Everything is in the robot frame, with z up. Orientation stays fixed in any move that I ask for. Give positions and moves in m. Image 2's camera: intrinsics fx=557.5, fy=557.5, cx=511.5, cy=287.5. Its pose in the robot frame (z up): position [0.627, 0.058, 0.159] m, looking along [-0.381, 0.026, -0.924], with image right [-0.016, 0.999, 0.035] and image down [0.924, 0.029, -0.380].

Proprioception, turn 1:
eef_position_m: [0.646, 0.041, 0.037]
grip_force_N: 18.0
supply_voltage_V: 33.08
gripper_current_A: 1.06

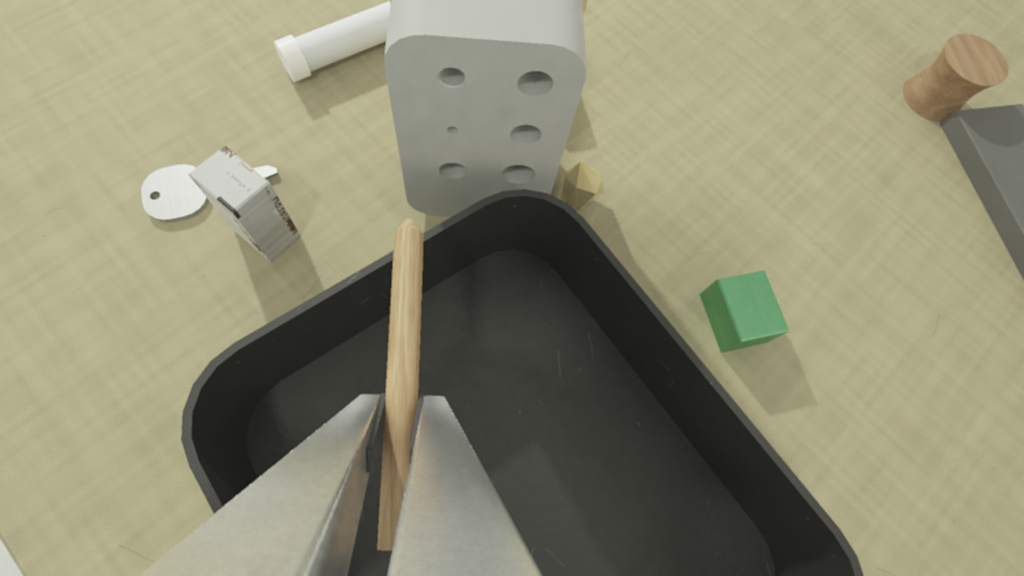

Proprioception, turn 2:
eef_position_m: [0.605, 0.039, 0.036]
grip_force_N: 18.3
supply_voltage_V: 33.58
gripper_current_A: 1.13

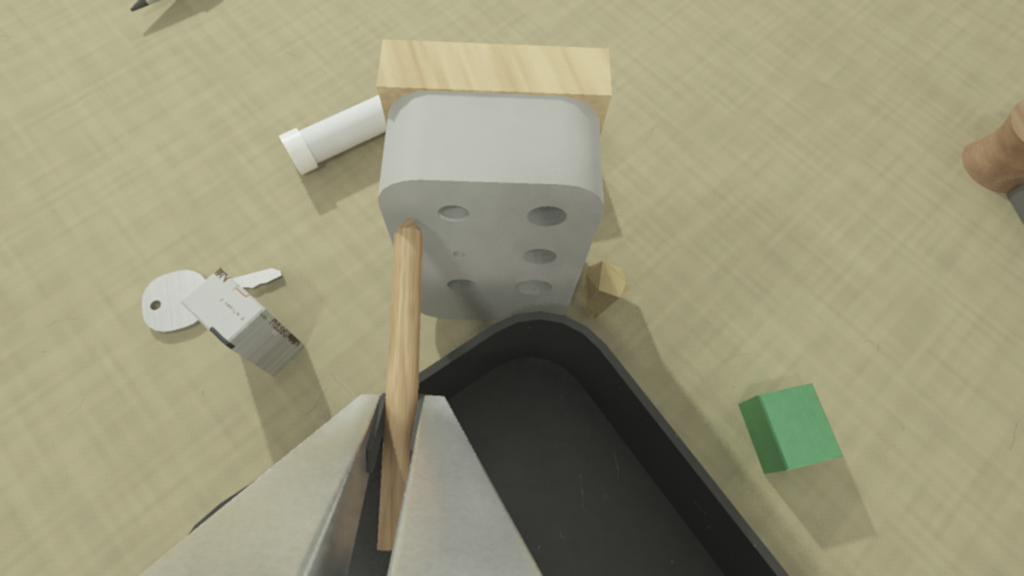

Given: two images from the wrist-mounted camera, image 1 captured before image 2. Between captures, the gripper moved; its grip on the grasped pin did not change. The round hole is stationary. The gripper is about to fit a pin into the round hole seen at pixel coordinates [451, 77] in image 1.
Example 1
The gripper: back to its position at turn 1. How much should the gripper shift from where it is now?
[0.041, 0.002, 0.001]
